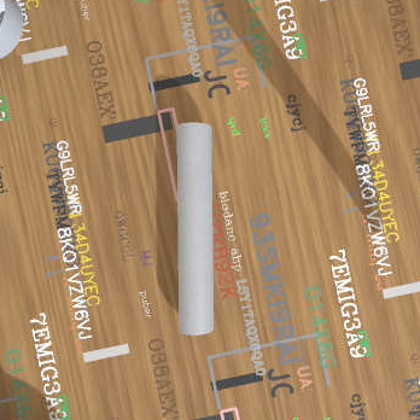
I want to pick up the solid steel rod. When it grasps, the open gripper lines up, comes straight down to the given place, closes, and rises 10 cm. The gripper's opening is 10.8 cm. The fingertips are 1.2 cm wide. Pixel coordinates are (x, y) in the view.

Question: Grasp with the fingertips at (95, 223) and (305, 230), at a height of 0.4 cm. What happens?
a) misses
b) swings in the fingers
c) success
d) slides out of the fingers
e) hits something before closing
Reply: c
